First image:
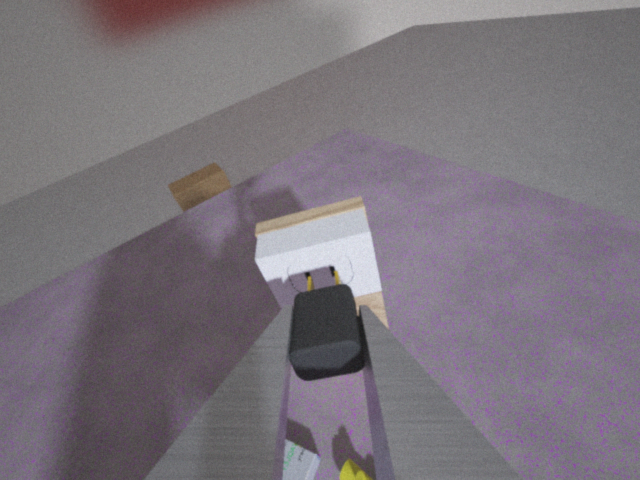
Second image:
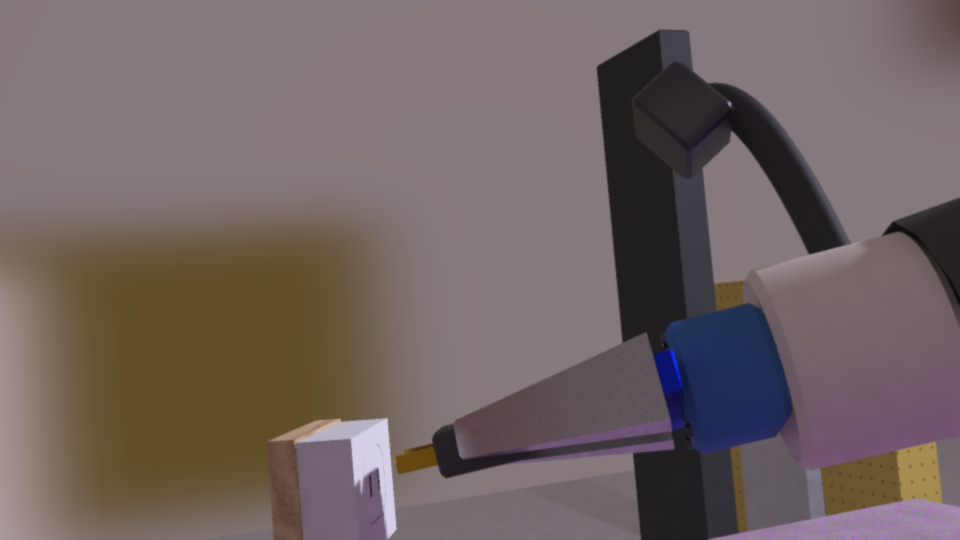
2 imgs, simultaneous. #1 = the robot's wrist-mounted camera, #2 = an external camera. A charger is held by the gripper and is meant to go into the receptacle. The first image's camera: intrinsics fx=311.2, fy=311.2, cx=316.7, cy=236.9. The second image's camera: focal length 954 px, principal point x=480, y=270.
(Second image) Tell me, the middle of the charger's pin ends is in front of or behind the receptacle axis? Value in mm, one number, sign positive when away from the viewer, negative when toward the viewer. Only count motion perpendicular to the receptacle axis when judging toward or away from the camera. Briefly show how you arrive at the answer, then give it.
The second image: tip at x=400, y=462, receptacle at x=374, y=482
The first image: tip at x=324, y=278, receptacle at x=320, y=274
Let g be the gap along the axis, d the offset away from the second image's camera, and s the offset downward in the second image
s ≈ -6.5 mm
In the second image it looks 9.4 mm out along the axis: 0.97 g + 0.24 d = 9.4
In the first image it looks 1.5 mm across the axis (right is positive): 1.0 d + 0.01 s = 1.5
Solving: g = 9.3 mm, d = 1.6 mm
Answer: 1.6
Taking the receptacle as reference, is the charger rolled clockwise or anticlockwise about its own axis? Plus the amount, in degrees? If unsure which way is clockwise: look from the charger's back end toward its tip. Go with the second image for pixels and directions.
1° anticlockwise
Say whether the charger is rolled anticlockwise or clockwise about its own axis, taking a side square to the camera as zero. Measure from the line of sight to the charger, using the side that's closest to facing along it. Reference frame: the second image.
Anticlockwise
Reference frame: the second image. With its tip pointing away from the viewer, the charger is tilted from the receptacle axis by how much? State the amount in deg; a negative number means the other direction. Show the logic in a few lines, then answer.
If it were straight, the charger would be seen about 78° from end-on
It's seen about 75° from end-on
Its back end leans 78 - 75 = 3° toward the viewer, so its tip points away from the viewer
Answer: 3
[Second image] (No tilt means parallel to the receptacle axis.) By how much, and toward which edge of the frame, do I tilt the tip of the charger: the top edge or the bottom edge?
9° toward the top edge
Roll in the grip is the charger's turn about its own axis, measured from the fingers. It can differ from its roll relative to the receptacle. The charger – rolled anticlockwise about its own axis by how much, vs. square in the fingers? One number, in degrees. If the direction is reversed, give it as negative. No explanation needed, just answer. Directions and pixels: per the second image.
16
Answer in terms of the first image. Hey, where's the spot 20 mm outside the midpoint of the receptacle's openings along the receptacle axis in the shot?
x=324, y=306
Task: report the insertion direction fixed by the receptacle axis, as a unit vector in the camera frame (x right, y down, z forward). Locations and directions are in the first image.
[-0.07, -0.63, 0.78]
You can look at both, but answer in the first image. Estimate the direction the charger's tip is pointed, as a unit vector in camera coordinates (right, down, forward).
[0.00, -0.50, 0.87]
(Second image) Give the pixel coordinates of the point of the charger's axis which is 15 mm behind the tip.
x=440, y=452
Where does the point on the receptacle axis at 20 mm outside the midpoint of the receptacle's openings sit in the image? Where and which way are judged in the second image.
x=430, y=479
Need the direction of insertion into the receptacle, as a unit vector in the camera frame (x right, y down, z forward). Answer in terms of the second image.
[-0.99, 0.09, 0.11]
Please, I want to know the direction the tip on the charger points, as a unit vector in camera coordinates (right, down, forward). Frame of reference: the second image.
[-0.96, 0.26, 0.13]
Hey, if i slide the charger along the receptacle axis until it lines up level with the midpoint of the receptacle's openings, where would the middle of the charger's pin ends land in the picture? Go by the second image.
x=375, y=464
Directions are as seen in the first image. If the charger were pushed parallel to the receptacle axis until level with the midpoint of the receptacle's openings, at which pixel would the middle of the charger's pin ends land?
x=322, y=264
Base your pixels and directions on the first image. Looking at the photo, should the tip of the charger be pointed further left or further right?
It should be pointed further left.
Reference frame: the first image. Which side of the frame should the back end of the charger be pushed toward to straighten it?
Right
